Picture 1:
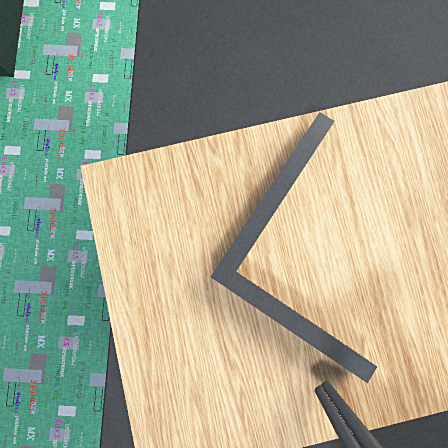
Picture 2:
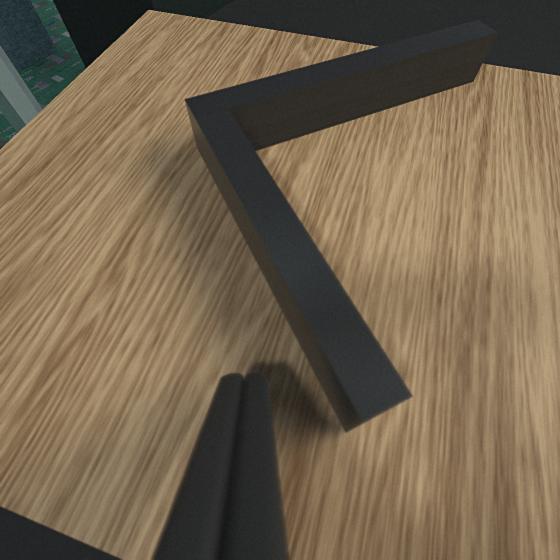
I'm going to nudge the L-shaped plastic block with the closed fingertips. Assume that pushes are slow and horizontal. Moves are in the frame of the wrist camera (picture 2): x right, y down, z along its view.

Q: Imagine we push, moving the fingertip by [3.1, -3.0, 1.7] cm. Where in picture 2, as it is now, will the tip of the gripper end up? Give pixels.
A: [340, 276]

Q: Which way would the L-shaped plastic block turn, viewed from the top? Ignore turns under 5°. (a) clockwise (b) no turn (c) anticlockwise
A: c
